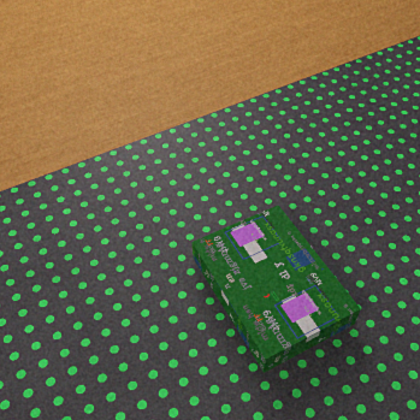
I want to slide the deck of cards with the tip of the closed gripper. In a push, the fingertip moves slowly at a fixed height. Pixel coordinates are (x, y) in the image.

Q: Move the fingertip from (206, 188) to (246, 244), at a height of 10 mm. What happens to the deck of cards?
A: It slides along with almost no turn.

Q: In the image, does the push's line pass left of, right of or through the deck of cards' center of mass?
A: Through it

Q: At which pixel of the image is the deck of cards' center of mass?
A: (271, 282)
